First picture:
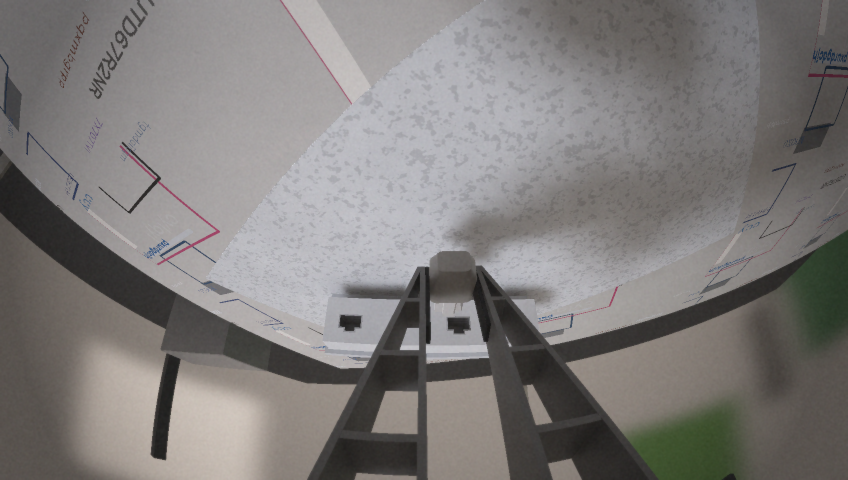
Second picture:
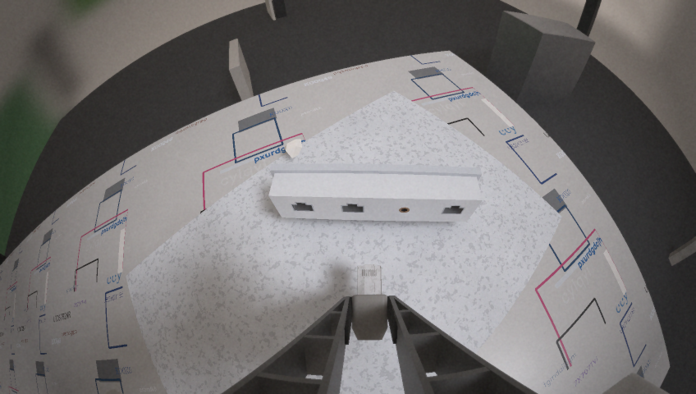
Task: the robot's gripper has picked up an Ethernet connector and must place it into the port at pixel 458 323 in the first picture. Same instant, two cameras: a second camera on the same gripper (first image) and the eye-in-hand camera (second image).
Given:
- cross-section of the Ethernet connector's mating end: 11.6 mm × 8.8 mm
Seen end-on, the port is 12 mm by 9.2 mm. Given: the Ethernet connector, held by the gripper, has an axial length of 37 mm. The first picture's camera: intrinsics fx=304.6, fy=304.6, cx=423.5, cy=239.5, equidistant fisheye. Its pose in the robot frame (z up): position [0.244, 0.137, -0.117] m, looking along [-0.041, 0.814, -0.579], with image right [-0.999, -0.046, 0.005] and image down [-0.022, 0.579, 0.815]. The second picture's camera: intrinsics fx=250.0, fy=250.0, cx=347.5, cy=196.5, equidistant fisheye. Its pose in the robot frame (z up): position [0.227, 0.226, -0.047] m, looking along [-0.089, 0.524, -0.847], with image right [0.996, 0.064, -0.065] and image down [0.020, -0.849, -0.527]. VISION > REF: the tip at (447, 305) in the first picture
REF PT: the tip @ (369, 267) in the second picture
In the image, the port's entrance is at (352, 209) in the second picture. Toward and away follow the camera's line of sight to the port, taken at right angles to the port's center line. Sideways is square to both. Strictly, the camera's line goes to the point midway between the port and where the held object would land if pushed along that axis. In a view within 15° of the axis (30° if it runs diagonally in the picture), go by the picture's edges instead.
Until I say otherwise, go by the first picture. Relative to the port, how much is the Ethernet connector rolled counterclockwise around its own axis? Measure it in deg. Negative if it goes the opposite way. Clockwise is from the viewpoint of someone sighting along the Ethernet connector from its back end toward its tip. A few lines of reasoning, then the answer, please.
Across its tip, its midline runs from (434, 305) to (460, 304)
Matched to the port, that would run from (434, 305) to (460, 304)
So it's rolled about 0°
Final answer: 0
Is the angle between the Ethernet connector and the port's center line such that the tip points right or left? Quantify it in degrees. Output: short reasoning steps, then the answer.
Tip at (447, 305)
30 mm back along its center line: (452, 270)
If it were straight, that would be at (457, 271)
The difference has a component of 4.4 px left
At about 2.8 px/mm, that's 4.4 / 2.8 = 1.6 mm
Its back end leans asin(1.6 / 30) = 3° that way, so its tip points right
Final answer: 3 degrees right
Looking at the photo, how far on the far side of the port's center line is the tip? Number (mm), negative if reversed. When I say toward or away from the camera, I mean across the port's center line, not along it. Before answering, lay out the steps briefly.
The first picture: tip at (447, 305), port at (458, 323)
The second picture: tip at (369, 267), port at (352, 209)
Let g be the gap along the axis, d the offset away from the first picture's camera, and s the offset to the right in the first picture
s ≈ -8.2 mm
In the first picture it looks 5.7 mm out along the axis: 0.37 g + 0.93 d + 0.06 s = 5.7
In the second picture it looks 28.8 mm out along the axis: 0.88 g + 0.46 d - 0.14 s = 28.8
Solving: g = 35.3 mm, d = -7.4 mm
Final answer: -7.4
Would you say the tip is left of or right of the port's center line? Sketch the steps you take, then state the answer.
Tip at (447, 305), port at (458, 323)
Gap along the axis ≈ 35.4 mm
Pushed straight in, it lands at (440, 330)
Its miss has a component of 15.0 px left
Scale that way ≈ 1.81 px/mm
Offset = 15.0 / 1.81 = 8.3 mm
Final answer: Left
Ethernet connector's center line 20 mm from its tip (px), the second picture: (369, 306)
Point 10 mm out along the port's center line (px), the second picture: (351, 224)
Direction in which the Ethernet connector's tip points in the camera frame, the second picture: [0.01, -0.86, 0.52]
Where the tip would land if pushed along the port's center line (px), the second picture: (370, 206)
